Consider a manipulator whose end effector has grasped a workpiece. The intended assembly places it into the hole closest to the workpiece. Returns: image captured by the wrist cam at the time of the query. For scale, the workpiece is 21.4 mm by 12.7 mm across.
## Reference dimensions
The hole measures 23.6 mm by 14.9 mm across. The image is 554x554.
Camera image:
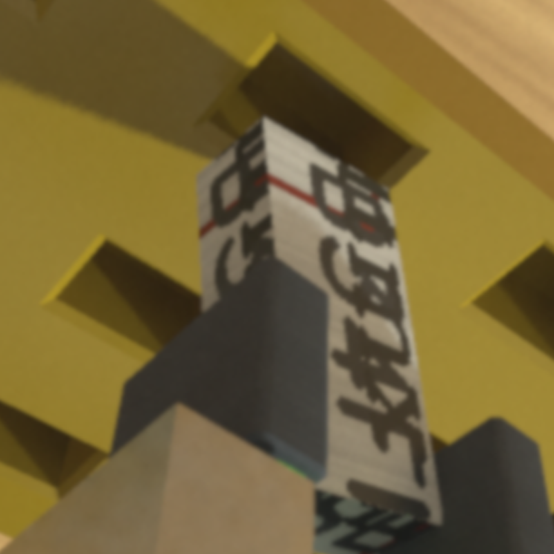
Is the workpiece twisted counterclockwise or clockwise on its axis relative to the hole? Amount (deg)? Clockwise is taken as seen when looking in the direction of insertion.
3.0° clockwise

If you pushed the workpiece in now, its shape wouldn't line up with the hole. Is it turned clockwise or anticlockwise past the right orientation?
It's turned clockwise past it.
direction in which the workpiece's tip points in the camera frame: [-0.10, -0.86, 0.49]
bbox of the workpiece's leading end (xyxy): [196, 116, 389, 238]
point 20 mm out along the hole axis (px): [308, 231]
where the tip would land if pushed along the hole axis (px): [296, 140]

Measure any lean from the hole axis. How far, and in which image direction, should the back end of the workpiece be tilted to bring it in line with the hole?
6.7° to the left

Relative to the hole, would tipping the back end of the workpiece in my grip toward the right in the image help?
No
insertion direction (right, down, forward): [0.00, -0.71, 0.71]
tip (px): [294, 182]
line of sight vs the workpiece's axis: 49.6°

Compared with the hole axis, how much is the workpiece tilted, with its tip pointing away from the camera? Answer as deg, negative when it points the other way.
-14.7

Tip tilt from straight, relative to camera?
14.7° toward the camera.
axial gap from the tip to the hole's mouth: 9.8 mm
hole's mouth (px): [311, 139]
